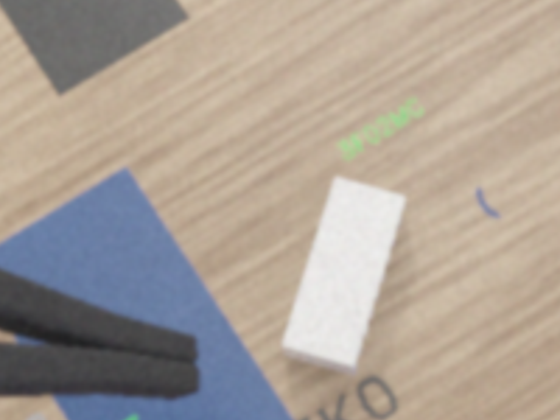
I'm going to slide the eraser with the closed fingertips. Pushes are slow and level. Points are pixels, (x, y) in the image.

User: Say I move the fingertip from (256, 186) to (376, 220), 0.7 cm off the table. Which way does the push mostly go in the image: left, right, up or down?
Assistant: right

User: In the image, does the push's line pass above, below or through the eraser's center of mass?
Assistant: Above it

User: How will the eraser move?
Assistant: It slides, and turns clockwise by about 35° (seen from above).
